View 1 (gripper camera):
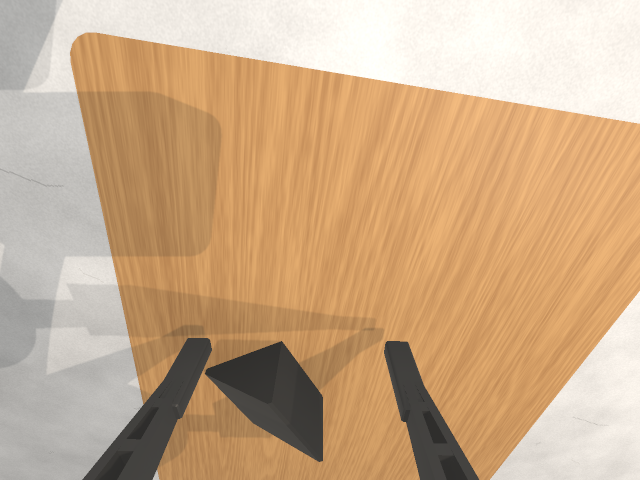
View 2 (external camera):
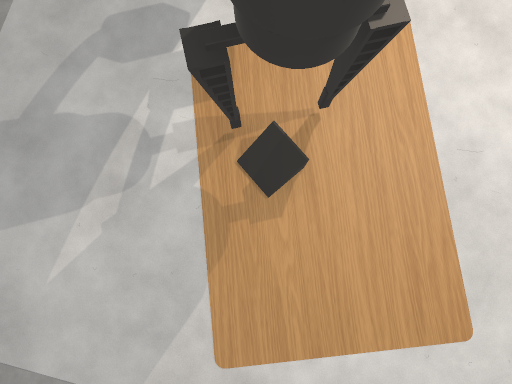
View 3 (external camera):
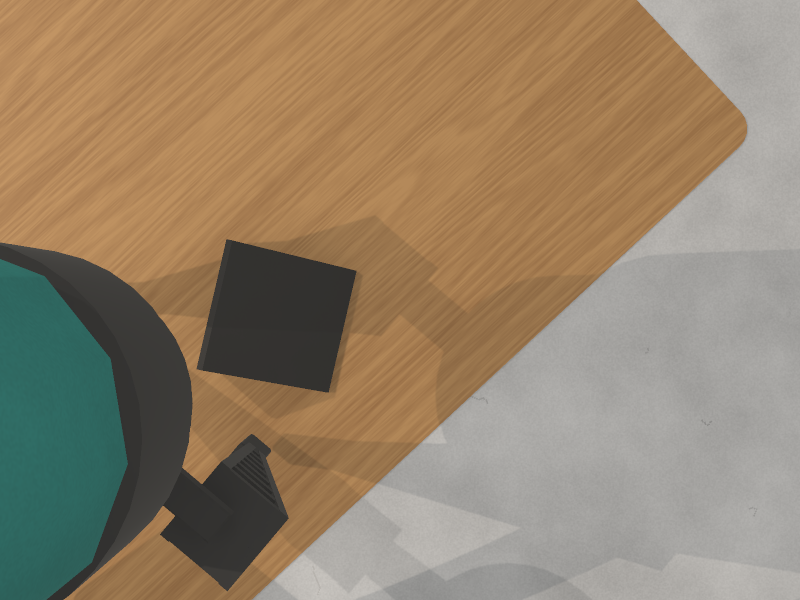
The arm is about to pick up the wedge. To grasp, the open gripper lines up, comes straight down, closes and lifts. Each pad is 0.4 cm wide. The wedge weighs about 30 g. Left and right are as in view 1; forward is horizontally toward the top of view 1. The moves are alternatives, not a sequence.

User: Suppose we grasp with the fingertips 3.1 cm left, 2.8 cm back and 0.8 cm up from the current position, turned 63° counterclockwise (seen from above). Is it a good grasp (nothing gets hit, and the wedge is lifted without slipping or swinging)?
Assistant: No

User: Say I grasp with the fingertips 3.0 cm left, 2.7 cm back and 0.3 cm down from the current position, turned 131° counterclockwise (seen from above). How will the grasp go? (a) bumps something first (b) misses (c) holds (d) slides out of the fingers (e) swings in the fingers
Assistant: a

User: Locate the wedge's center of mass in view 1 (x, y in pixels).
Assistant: (273, 398)

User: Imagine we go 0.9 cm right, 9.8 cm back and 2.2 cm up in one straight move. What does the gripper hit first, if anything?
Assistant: Nothing
